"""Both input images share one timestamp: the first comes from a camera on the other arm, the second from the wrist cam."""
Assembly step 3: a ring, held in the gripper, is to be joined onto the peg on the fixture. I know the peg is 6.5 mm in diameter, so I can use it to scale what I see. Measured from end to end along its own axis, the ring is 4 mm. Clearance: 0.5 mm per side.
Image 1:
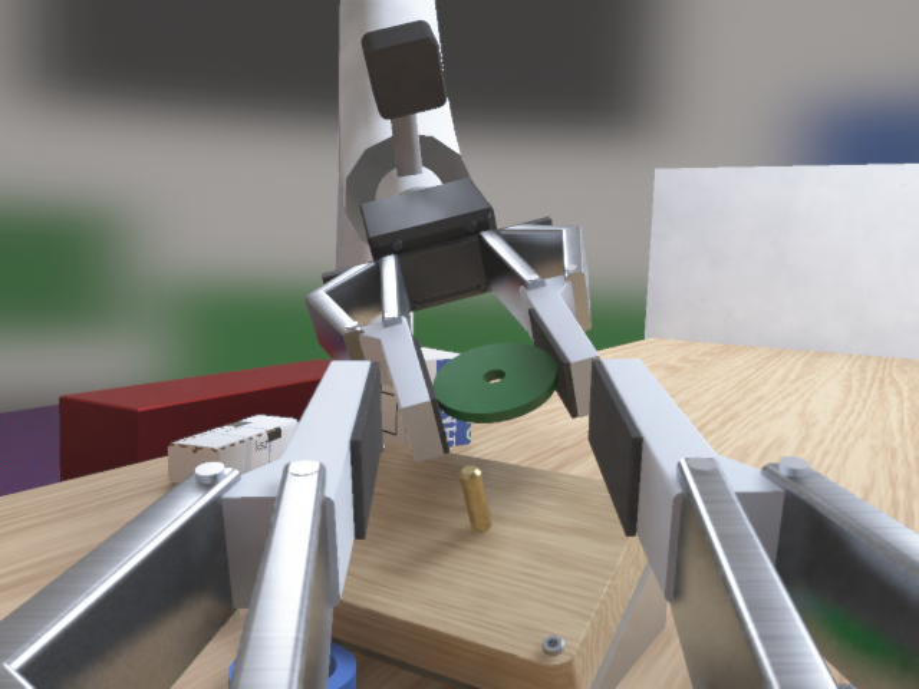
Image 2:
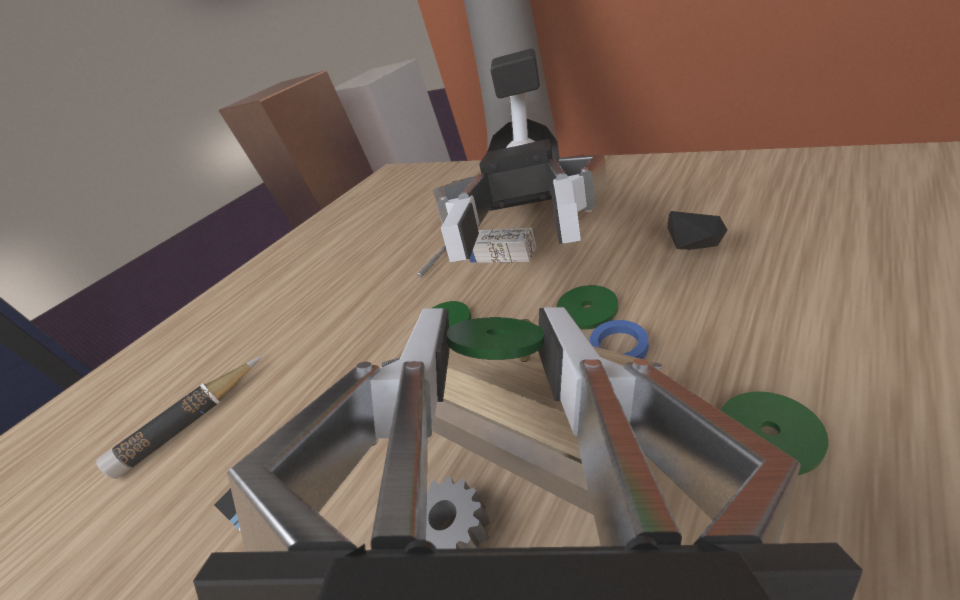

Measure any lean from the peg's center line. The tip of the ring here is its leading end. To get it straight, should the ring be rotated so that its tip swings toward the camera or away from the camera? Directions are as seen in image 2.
Away from the camera
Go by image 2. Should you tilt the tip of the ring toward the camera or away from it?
away
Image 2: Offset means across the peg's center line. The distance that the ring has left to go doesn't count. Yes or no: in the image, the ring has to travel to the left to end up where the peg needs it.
No
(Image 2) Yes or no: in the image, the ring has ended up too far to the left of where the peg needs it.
Yes
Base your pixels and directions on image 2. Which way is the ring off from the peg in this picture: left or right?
left
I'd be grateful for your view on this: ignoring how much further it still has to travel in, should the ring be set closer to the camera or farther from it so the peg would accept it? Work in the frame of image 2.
farther
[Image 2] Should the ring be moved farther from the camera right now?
Yes
